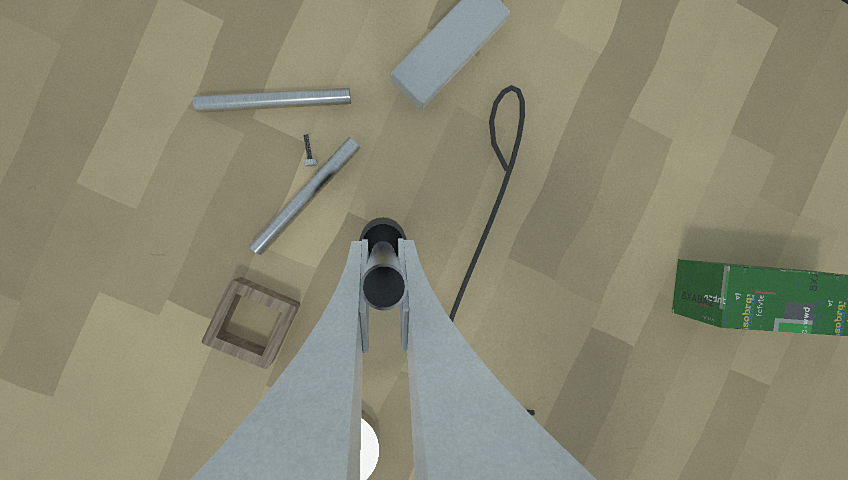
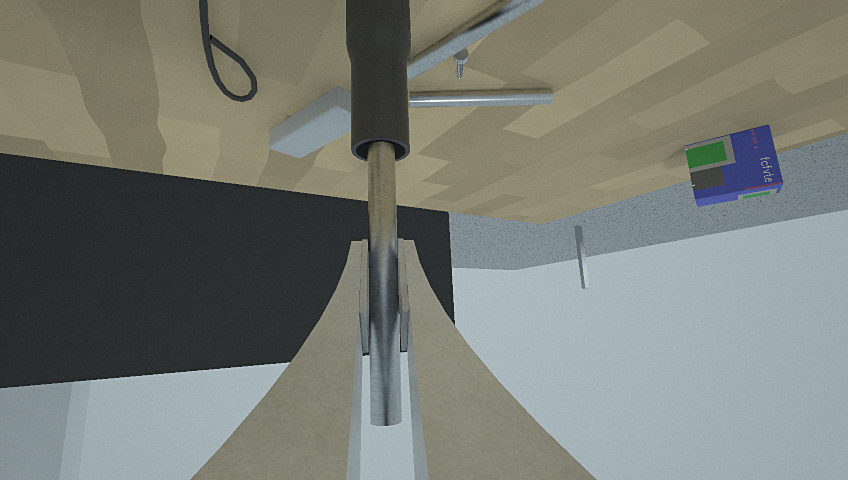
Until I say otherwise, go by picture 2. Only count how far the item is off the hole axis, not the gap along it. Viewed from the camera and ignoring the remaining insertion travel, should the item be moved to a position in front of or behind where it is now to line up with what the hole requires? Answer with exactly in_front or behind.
behind

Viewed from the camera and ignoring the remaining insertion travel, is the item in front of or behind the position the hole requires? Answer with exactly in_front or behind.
in_front
